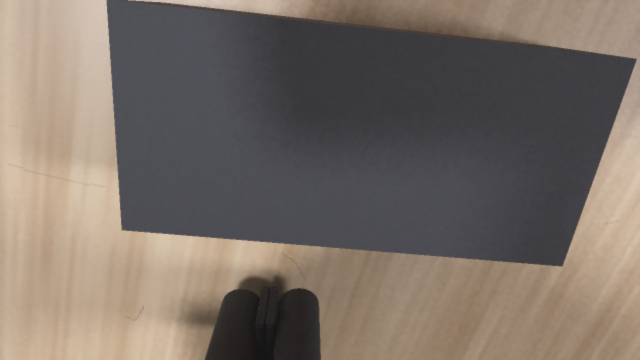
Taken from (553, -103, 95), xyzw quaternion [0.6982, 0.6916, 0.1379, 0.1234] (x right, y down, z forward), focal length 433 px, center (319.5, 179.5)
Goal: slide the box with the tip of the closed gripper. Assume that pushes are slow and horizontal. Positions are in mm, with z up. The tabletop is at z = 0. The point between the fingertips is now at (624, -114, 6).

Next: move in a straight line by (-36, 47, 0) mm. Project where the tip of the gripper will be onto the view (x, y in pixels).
(476, 178)

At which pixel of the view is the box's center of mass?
(355, 129)

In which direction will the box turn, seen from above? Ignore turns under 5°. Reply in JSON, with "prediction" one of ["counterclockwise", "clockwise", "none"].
{"prediction": "counterclockwise"}
